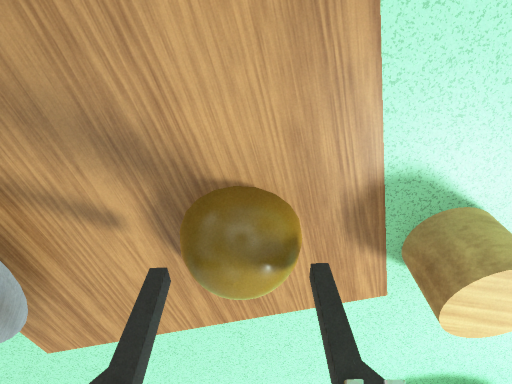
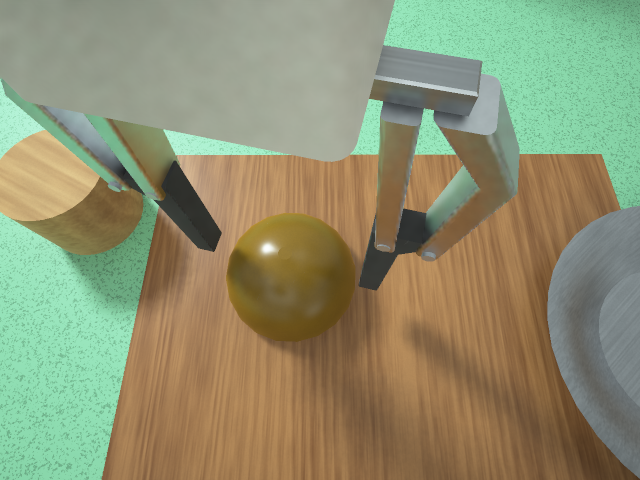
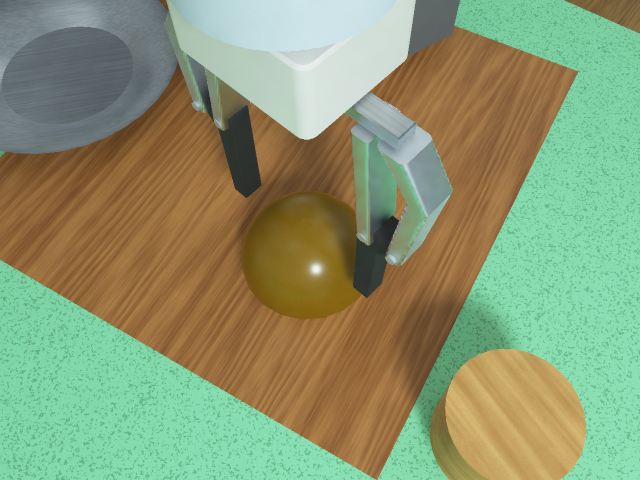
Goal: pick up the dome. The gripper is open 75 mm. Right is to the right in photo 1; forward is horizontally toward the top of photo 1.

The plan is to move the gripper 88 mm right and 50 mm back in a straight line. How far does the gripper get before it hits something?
About 18 mm
